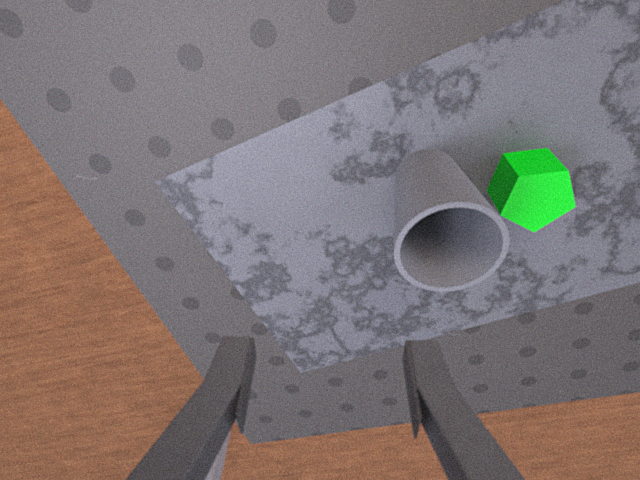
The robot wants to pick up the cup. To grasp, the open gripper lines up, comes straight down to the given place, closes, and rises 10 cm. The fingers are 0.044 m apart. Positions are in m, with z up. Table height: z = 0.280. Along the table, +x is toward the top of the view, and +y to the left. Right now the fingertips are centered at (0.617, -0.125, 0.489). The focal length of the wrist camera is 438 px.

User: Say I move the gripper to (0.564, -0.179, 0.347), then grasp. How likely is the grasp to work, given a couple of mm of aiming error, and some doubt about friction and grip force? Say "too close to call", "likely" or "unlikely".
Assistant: likely
